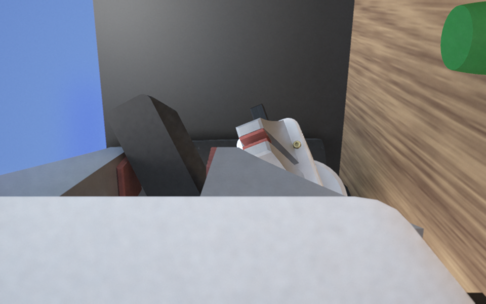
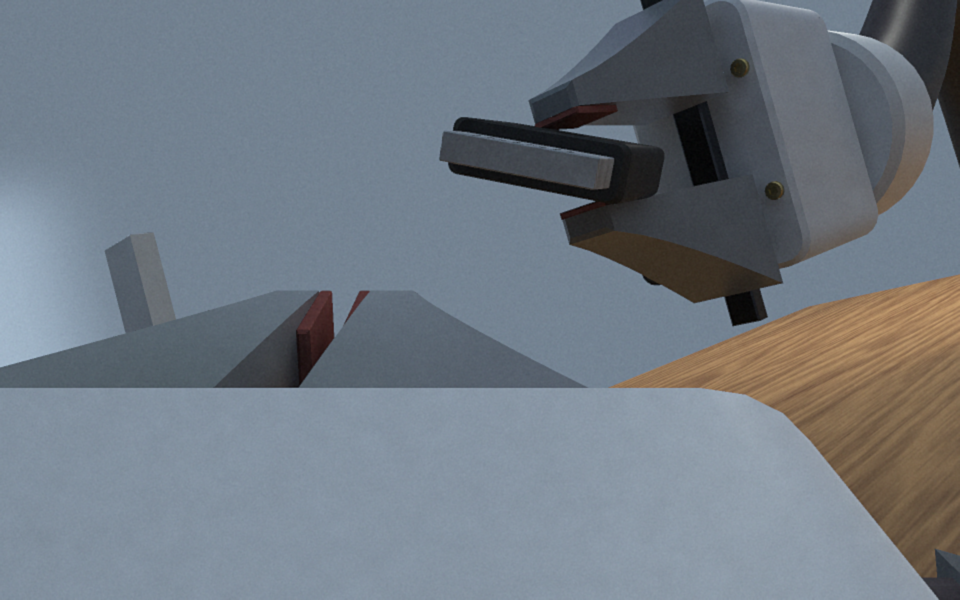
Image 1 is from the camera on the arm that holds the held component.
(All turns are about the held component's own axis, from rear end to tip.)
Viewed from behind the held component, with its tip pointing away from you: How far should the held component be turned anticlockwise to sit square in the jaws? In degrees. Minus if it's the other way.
-28
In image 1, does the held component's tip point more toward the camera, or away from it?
Away
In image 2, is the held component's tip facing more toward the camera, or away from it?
Toward
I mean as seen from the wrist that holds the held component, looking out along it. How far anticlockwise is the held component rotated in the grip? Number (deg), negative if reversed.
28
